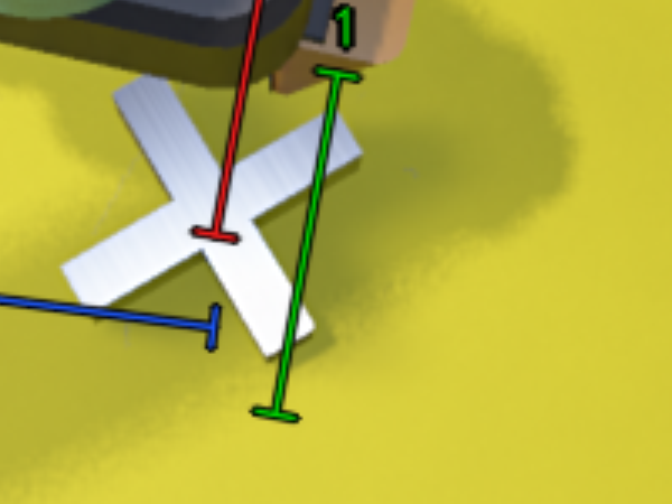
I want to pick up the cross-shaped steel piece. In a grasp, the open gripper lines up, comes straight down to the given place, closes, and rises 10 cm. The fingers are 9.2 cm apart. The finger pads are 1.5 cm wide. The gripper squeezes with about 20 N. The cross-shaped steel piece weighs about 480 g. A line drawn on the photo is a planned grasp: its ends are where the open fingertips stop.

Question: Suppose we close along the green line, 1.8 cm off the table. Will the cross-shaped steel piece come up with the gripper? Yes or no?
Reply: Yes
